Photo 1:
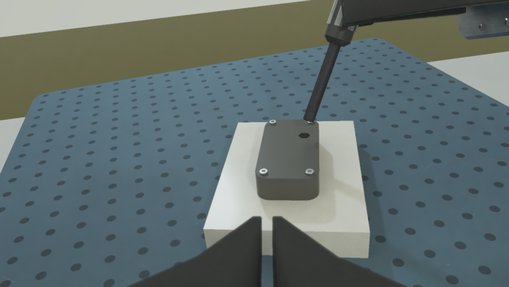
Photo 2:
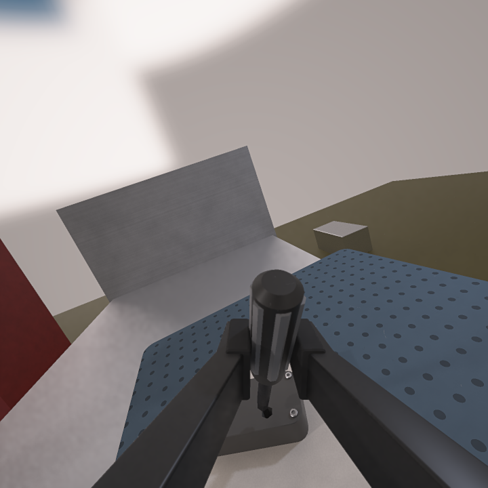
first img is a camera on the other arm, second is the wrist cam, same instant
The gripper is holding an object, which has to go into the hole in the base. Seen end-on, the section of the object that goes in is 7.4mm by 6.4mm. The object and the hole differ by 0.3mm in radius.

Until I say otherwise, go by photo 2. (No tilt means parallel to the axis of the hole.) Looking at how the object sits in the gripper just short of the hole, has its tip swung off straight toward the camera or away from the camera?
Its tip has swung 27° away from the camera.

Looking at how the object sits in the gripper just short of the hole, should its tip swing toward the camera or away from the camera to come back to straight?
Its tip should swing 27° toward the camera.

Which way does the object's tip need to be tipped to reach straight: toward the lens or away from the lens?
Toward the lens, by 27°.

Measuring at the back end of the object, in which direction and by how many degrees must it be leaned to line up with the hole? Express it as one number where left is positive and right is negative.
+10°

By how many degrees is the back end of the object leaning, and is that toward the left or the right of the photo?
10°, toward the right.

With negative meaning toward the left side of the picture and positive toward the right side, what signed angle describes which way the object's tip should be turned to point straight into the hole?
+10°

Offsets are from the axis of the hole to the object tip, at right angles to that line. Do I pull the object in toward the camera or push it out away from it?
Push it out away from the camera, 3 mm.

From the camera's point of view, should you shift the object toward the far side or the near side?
The far side

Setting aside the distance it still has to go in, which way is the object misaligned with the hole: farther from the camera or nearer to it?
Nearer
